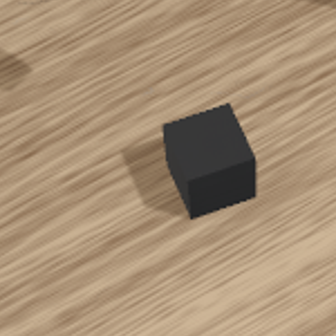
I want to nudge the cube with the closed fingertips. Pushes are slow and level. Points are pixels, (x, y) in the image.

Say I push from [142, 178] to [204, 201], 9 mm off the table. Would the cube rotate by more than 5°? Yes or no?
Yes

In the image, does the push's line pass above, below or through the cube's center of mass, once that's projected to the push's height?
Below it

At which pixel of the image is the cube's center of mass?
[210, 161]

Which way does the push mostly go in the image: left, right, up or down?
right
